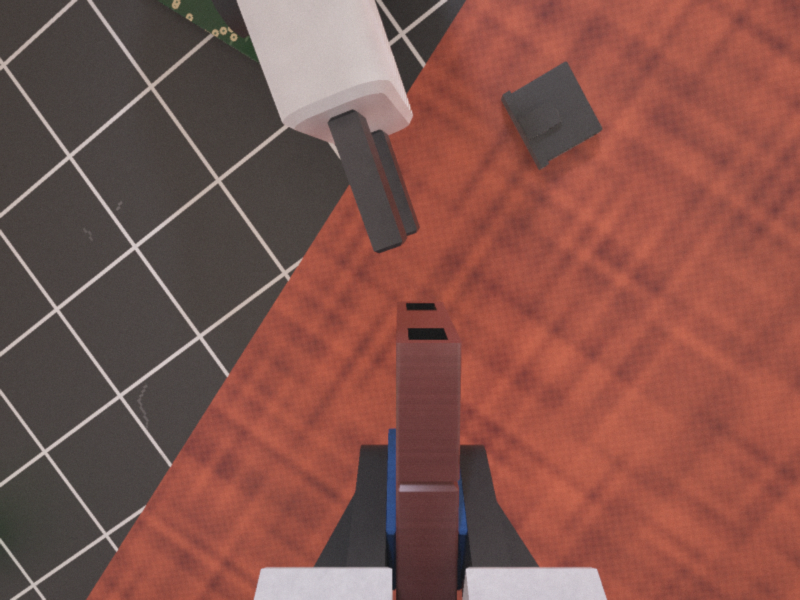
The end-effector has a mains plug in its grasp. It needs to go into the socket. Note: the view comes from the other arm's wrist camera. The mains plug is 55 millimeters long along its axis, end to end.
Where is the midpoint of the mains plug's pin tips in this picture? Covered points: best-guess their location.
(401, 240)

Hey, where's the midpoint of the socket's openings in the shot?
(423, 318)

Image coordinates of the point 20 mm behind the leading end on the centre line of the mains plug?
(357, 114)

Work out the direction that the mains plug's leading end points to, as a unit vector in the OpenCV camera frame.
[0.33, 0.93, 0.15]

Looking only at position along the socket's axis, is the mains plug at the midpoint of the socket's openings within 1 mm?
no

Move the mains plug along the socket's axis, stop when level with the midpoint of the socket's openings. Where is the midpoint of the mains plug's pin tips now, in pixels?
(401, 318)

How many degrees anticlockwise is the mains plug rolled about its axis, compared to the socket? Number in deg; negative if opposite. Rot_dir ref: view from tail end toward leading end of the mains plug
-7

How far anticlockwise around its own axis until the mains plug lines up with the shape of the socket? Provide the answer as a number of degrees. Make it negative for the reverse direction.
7

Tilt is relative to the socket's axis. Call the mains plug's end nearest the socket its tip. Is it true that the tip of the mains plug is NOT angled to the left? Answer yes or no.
yes

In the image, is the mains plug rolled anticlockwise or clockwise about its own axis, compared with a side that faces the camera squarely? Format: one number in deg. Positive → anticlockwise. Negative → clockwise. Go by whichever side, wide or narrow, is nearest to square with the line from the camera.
-8
